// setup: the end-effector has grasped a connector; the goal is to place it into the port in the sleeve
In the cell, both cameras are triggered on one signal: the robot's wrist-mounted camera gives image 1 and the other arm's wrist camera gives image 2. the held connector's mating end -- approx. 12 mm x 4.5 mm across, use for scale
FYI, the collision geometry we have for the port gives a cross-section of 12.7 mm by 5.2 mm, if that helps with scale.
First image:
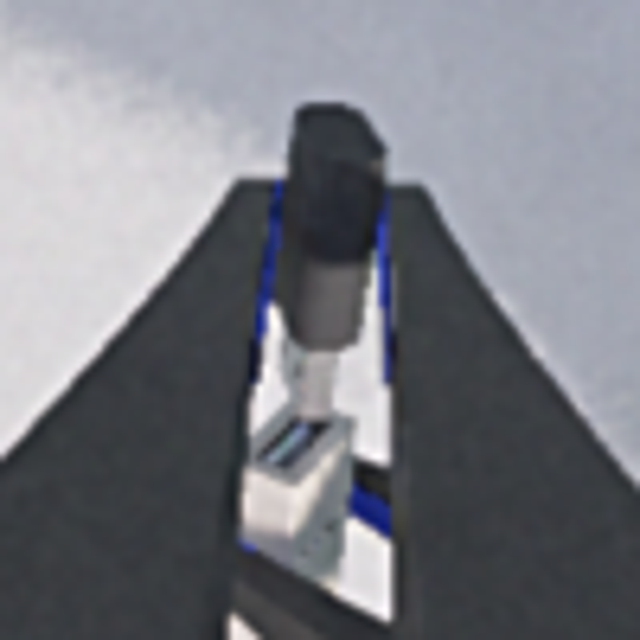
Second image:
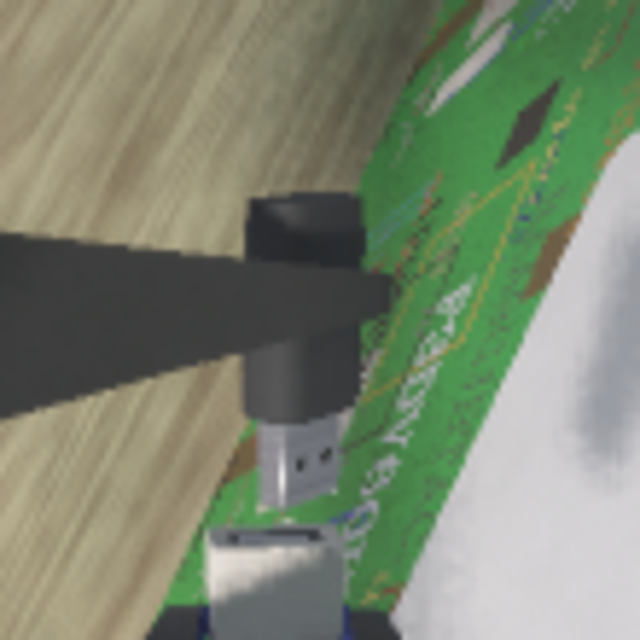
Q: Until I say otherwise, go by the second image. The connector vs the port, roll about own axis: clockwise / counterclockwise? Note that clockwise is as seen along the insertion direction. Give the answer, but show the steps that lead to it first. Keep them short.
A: Across its tip, its midline runs from x=286, y=493 to x=312, y=500
Matched to the port, that would run from x=297, y=491 to x=301, y=502
So it's rolled about 43° counterclockwise
=> counterclockwise

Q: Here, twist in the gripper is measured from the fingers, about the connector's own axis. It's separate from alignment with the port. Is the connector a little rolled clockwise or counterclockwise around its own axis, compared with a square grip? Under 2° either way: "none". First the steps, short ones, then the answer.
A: Across its tip, its midline runs from x=286, y=493 to x=312, y=500
Square in the fingers, that would run from x=290, y=492 to x=308, y=501
So it's rolled about 17° counterclockwise
=> counterclockwise

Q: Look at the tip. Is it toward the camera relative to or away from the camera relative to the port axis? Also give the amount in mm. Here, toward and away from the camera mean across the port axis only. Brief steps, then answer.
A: The second image: tip at x=299, y=496, port at x=275, y=536
The first image: tip at x=302, y=392, port at x=294, y=439
Let g be the gap along the axis, d the offset away from the second image's camera, and s the offset to the right in the second image
s ≈ 3.2 mm
In the second image it looks 5.4 mm out along the axis: 0.95 g + 0.3 d = 5.4
In the first image it looks 0.5 mm across the axis (right is positive): -0.83 d + 0.55 s = 0.5
Solving: g = 5.2 mm, d = 1.5 mm
=> 1.5 mm away

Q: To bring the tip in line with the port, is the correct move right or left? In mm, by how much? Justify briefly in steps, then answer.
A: Tip at x=299, y=496, port at x=275, y=536
Gap along the axis ≈ 5.1 mm
Pushed straight in, it lands at x=298, y=533
Its miss has a component of 23.7 px right
Scale that way ≈ 7.33 px/mm
Offset = 23.7 / 7.33 = 3.2 mm
=> 3.2 mm left
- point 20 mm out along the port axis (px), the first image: x=305, y=310
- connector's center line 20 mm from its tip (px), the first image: x=321, y=264
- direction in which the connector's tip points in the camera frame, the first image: [-0.13, 0.90, 0.42]
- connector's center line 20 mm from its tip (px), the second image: x=302, y=350
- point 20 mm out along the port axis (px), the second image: x=276, y=390
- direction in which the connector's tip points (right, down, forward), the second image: [0.00, 0.92, 0.39]
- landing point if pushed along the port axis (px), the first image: x=299, y=423

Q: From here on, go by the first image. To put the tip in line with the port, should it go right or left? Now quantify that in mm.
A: 0.5 mm left
